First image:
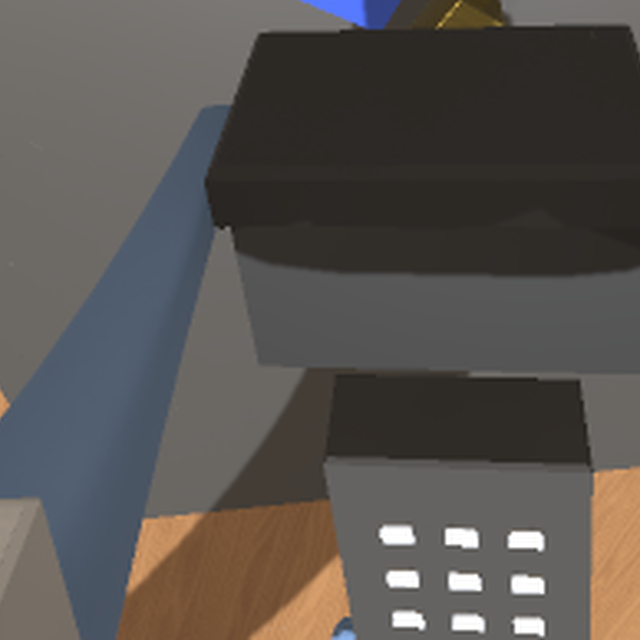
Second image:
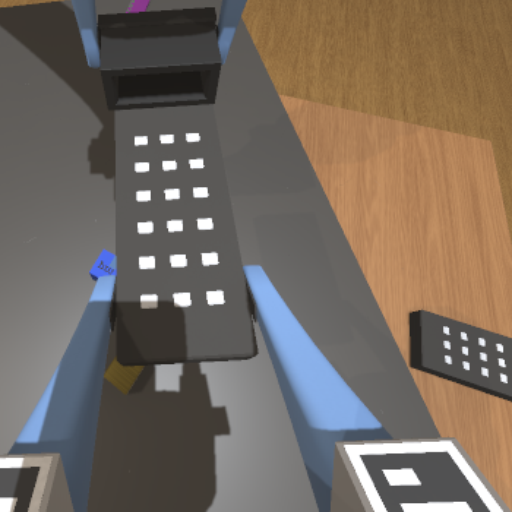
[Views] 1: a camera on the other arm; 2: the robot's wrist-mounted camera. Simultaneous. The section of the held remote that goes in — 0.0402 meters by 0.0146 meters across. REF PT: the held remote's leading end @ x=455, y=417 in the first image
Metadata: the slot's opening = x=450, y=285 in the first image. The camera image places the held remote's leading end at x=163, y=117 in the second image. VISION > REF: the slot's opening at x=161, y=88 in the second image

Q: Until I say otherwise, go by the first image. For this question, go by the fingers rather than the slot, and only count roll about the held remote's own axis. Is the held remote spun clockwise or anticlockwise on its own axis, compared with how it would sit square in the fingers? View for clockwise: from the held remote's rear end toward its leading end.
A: clockwise

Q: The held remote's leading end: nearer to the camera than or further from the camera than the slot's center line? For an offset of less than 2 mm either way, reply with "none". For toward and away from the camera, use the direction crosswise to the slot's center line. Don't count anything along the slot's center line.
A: nearer

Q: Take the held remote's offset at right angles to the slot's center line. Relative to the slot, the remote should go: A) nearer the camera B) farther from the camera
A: B

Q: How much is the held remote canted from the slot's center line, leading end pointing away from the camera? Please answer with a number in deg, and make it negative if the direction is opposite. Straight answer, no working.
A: +0.1

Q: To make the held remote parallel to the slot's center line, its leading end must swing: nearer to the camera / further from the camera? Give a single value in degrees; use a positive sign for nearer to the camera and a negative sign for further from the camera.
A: +0.1

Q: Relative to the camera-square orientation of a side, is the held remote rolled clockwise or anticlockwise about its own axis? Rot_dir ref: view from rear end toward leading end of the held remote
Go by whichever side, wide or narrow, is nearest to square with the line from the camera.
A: anticlockwise
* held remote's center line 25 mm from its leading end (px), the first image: x=463, y=514
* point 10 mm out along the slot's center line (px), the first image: x=453, y=331
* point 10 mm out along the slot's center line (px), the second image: x=162, y=104
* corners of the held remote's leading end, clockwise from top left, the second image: x=116, y=110, x=210, y=104, x=207, y=123, x=120, y=129
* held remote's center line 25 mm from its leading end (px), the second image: x=168, y=167
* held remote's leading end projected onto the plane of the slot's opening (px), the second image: x=160, y=79
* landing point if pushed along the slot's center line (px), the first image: x=448, y=319
